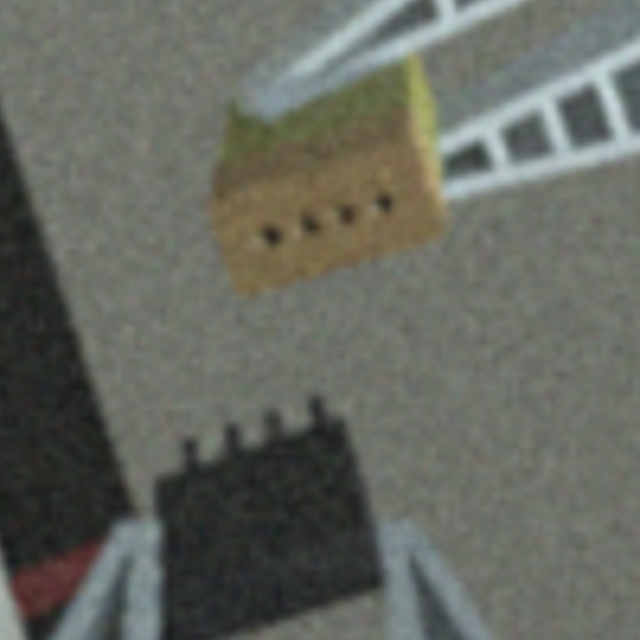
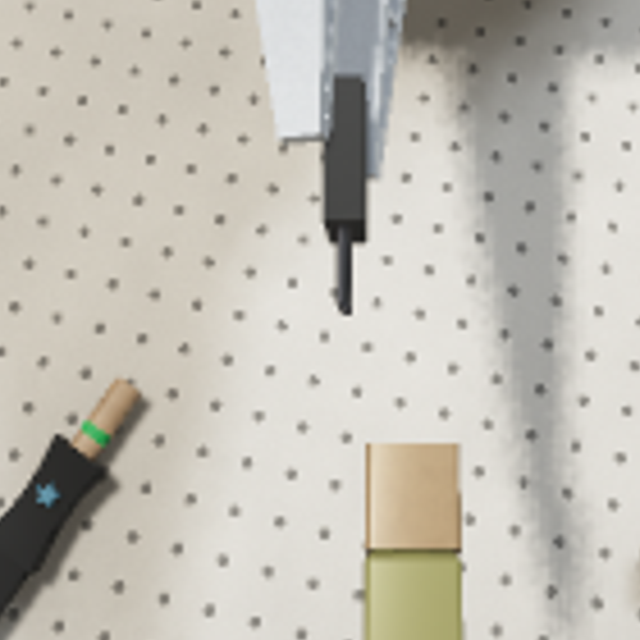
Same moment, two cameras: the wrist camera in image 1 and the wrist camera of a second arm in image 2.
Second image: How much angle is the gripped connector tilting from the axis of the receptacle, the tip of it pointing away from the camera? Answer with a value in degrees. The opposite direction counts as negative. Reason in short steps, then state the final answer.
Tip at (343, 308)
20 mm back along its center line: (346, 135)
If it were straight, that would be at (347, 141)
The difference has a component of 7.7 px toward the camera
At about 3.09 px/mm, that's 7.7 / 3.09 = 2.5 mm
Its rear end leans asin(2.5 / 20) = 7° that way, so its tip points away from the camera
So: 7
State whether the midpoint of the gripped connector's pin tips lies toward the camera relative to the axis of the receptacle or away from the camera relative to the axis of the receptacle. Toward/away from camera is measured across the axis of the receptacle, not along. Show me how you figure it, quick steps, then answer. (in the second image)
The second image: tip at (343, 308), receptacle at (411, 460)
The first image: tip at (252, 423), receptacle at (325, 220)
Let g be the gap along the axis, d the offset away from the second image's camera, and s the offset to the right in the second image
s ≈ -7.4 mm
In the second image it looks 16.1 mm out along the axis: 0.99 g - 0.16 d = 16.1
In the first image it looks -4.7 mm across the axis (right is positive): -0.92 d - 0.4 s = -4.7
Solving: g = 17.6 mm, d = 8.3 mm
So: Away
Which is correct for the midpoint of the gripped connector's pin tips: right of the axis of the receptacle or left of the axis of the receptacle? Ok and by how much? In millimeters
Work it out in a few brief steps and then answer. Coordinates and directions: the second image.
Tip at (343, 308), receptacle at (411, 460)
Gap along the axis ≈ 17.6 mm
Pushed straight in, it lands at (340, 473)
Its miss has a component of 70.8 px left
Scale that way ≈ 9.59 px/mm
Offset = 70.8 / 9.59 = 7.4 mm
So: 7.4 mm left
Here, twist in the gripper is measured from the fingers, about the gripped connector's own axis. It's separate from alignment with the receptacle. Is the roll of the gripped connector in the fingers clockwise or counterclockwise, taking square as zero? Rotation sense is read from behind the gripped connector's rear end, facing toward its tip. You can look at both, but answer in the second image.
Counterclockwise
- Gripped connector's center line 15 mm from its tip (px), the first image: (263, 517)
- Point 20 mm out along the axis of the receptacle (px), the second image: (410, 266)
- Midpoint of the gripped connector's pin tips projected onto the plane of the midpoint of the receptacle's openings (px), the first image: (264, 327)
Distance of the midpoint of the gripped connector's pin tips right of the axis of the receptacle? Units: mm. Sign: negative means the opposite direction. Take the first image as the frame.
-4.4
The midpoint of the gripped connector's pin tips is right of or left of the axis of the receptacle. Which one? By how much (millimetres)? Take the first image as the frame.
4.4 mm left
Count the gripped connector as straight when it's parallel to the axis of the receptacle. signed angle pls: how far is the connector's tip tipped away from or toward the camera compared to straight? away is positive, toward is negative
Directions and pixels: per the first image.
+3°
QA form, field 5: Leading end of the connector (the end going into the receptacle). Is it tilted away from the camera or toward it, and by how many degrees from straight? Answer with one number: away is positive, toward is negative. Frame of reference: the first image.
3°
